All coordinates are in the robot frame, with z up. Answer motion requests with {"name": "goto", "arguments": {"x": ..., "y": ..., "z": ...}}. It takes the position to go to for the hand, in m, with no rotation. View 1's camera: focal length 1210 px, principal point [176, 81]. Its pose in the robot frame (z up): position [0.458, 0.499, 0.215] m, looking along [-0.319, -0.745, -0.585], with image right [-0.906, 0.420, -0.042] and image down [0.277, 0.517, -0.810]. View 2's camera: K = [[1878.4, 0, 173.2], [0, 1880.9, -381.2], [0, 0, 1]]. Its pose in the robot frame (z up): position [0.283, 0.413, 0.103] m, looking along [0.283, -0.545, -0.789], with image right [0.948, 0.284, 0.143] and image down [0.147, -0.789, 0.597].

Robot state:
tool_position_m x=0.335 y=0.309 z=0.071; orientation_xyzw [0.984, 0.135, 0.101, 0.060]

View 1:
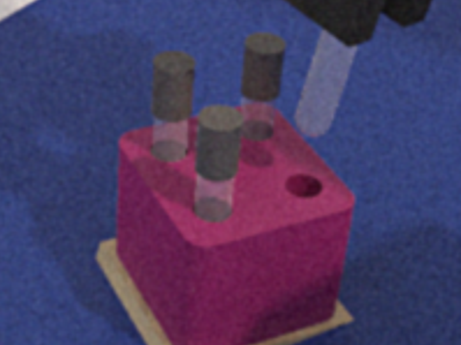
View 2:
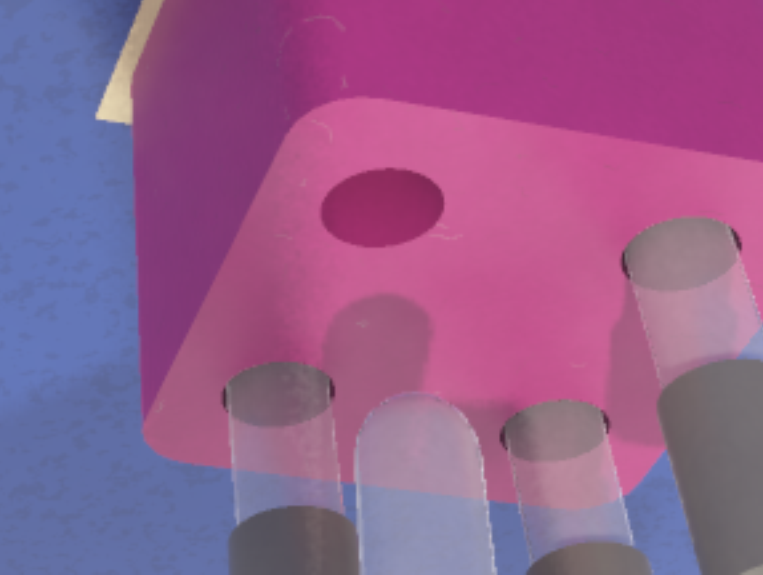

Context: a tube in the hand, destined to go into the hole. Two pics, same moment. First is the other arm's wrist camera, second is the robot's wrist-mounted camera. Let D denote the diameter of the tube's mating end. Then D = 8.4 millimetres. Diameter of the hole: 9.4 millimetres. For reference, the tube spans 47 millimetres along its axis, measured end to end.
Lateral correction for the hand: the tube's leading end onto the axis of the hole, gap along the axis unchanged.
{"name": "goto", "arguments": {"x": 0.335, "y": 0.310, "z": 0.071}}
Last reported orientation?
[0.984, 0.135, 0.101, 0.060]
